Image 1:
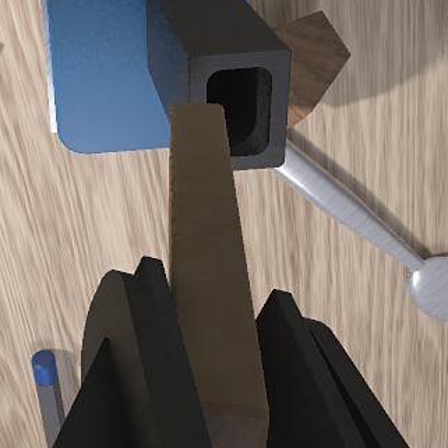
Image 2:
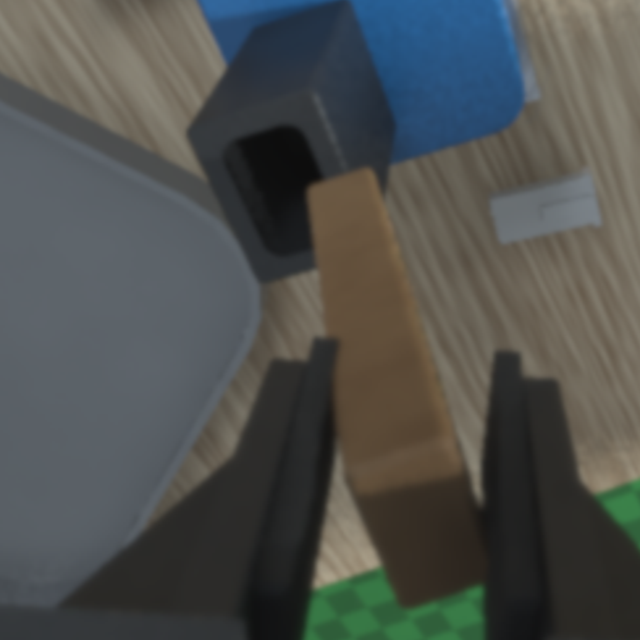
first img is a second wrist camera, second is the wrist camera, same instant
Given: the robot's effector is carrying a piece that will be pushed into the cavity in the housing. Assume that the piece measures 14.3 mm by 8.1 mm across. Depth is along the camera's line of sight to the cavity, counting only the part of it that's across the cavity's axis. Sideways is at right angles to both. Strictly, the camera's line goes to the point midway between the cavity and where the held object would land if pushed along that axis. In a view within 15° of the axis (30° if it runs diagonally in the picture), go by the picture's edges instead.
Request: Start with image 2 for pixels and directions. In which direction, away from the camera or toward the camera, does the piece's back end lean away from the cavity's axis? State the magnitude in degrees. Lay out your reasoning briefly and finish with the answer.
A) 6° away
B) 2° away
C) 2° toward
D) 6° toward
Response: Tip at x=357, y=228
50 mm back along its center line: x=414, y=480
If it were straight, that would be at x=300, y=516
The difference has a component of 54.7 px toward the camera
At about 9.97 px/mm, that's 54.7 / 9.97 = 5.5 mm
Its back end leans asin(5.5 / 50) = 6° that way, so its tip points away from the camera
So: D
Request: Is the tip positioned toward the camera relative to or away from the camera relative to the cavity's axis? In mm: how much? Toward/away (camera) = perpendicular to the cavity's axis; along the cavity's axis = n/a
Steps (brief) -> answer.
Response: Image 2: tip at x=357, y=228, cavity at x=284, y=193
Image 1: tip at x=195, y=141, cavity at x=238, y=113
Let g be the gap along the axis, d the offset away from image 2's camera, and s the offset to the right in image 2
s ≈ 9.9 mm
In image 2 it looks 0.9 mm out along the axis: 0.44 g + 0.89 d - 0.07 s = 0.9
In image 1 it looks 0.5 mm out along the axis: 0.53 g - 0.37 d - 0.76 s = 0.5
Solving: g = 12.2 mm, d = -4.2 mm
So: Toward, 4.2 mm
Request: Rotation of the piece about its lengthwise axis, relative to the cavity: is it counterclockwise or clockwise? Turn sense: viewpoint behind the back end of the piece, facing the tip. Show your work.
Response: Across its tip, its midline runs from x=330, y=237 to x=384, y=219
Matched to the cavity, that would run from x=330, y=238 to x=383, y=218
So it's rolled about 2° clockwise
So: Clockwise
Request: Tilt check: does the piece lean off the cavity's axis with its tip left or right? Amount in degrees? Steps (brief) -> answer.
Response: Tip at x=357, y=228
50 mm back along its center line: x=414, y=480
If it were straight, that would be at x=300, y=516
The difference has a component of 97.8 px right
At about 12.94 px/mm, that's 97.8 / 12.94 = 7.6 mm
Its back end leans asin(7.6 / 50) = 9° that way, so its tip points left
So: Left, 9°
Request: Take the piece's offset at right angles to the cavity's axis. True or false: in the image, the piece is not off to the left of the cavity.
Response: True
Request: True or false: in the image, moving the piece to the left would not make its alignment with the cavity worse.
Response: True
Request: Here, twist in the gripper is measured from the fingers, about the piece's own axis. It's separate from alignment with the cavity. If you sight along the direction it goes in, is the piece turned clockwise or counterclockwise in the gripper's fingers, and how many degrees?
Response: Counterclockwise, 21 degrees
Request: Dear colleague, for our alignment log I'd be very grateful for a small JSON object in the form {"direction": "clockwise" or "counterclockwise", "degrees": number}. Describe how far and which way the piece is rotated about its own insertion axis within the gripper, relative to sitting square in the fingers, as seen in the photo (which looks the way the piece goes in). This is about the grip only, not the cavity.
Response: {"direction": "counterclockwise", "degrees": 21}
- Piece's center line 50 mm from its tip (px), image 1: x=212, y=407
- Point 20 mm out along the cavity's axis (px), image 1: x=275, y=175
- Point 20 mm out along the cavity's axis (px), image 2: x=257, y=265
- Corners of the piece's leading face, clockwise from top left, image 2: x=311, y=188, x=367, y=170, x=400, y=265, x=348, y=283
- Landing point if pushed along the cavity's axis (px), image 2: x=365, y=186
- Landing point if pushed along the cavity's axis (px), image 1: x=179, y=106
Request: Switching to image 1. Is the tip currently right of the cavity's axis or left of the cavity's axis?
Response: Left
